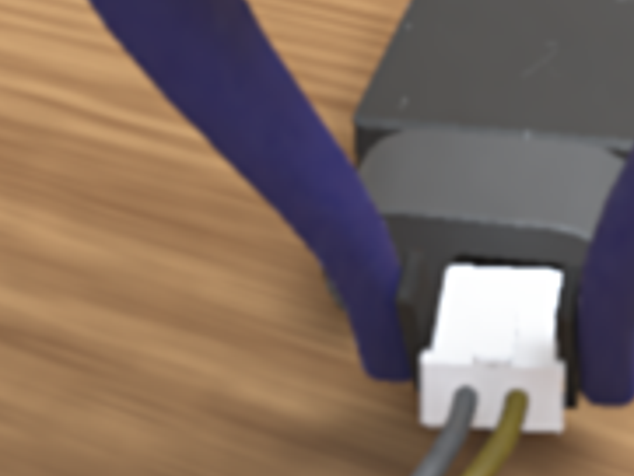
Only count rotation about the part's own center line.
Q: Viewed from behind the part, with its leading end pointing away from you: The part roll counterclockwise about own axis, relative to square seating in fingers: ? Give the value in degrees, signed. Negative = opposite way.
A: 0
